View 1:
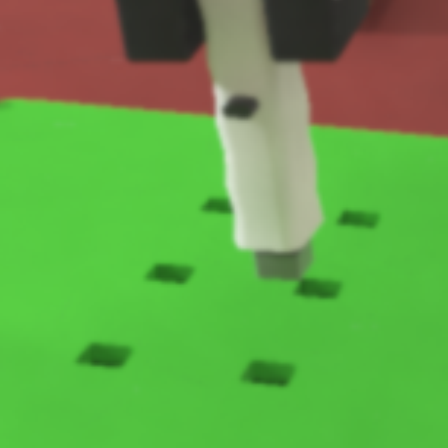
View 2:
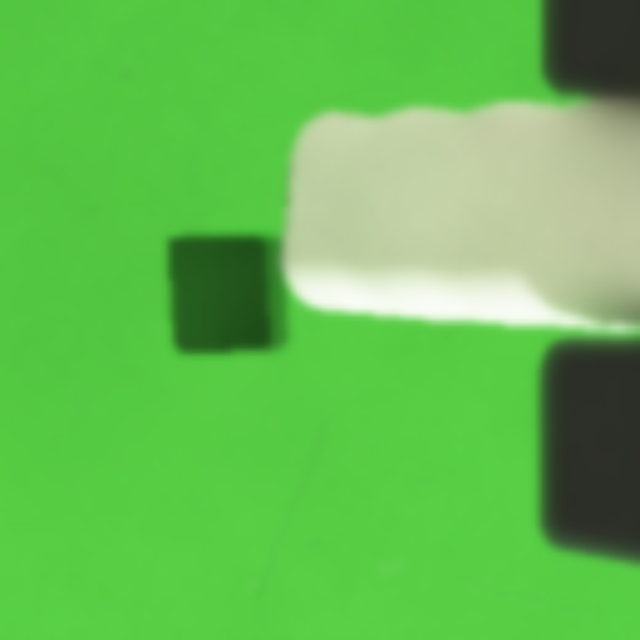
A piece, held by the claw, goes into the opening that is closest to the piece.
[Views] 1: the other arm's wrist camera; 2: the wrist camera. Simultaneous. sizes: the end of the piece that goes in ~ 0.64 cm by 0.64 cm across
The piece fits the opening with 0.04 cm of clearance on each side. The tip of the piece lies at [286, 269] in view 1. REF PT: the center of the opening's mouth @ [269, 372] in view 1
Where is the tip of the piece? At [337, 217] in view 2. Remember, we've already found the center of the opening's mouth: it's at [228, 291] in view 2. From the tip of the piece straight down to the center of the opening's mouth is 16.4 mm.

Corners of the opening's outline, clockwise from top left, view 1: [251, 359], [299, 364], [287, 386], [237, 381]
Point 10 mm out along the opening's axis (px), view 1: [267, 308]
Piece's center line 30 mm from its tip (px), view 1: [255, 60]
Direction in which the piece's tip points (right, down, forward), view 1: [0.07, 0.83, 0.55]
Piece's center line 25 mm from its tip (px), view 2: [594, 218]
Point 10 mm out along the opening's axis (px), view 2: [289, 278]
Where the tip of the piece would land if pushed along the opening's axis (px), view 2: [233, 243]
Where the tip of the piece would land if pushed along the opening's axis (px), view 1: [287, 376]
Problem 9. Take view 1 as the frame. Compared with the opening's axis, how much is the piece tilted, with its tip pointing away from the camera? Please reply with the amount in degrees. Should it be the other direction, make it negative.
4
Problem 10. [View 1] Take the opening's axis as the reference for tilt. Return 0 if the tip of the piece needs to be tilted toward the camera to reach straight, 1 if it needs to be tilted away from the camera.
0
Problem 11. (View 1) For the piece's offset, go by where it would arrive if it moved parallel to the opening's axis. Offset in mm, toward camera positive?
1.2 mm
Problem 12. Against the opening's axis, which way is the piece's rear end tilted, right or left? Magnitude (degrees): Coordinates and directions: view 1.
Left, 7°
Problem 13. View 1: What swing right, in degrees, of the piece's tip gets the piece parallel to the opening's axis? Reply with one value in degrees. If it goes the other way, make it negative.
-7
